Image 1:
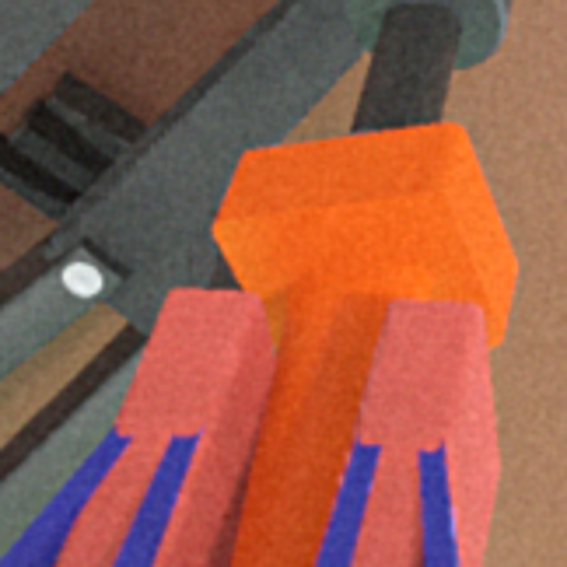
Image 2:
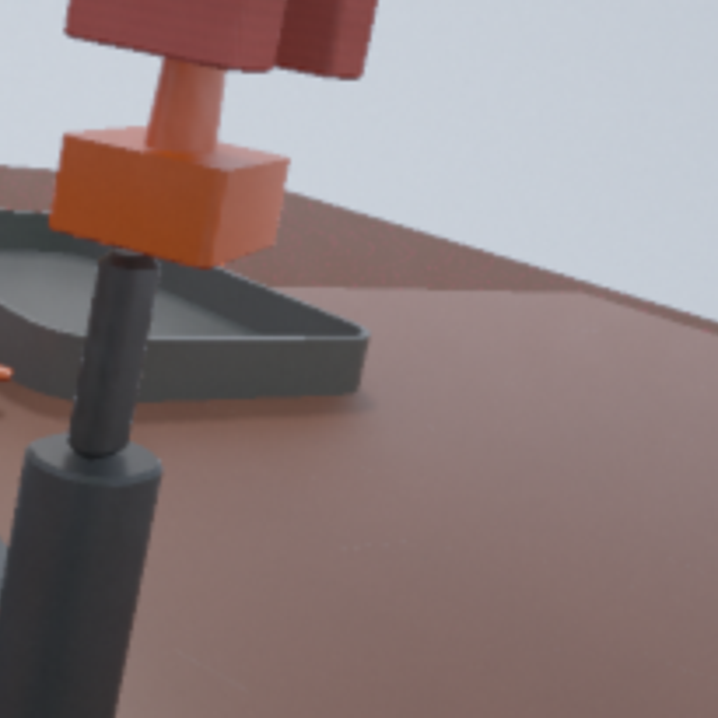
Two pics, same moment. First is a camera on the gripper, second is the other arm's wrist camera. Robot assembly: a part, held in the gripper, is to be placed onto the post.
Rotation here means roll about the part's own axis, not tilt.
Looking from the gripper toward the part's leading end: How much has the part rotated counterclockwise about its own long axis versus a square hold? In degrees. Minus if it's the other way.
13
